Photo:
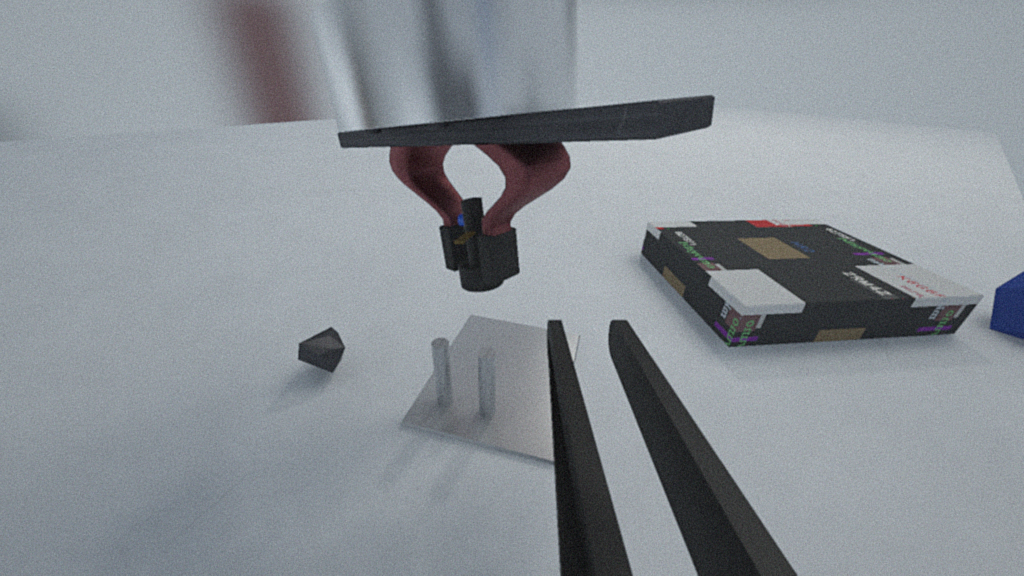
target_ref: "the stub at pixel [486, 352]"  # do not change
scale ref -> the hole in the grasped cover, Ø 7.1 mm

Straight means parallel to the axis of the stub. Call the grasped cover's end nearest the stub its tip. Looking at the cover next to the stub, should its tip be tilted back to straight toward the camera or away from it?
Its tip should be tilted back away from the camera.
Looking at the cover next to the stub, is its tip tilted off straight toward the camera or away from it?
Its tip is tilted off toward the camera.
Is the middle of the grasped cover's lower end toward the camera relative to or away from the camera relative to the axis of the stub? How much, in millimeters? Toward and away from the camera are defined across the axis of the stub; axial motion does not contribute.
Away, 8 mm
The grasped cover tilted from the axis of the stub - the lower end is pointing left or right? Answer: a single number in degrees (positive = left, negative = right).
-6.2
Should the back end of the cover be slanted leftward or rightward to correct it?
It should be slanted rightward.
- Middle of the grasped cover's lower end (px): (482, 283)
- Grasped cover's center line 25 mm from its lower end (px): (473, 213)
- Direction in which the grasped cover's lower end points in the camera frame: [0.09, 0.91, 0.41]
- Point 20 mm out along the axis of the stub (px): (486, 307)
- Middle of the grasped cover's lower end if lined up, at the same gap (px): (486, 296)
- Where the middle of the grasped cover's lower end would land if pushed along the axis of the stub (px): (483, 338)
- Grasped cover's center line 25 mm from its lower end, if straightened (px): (481, 215)
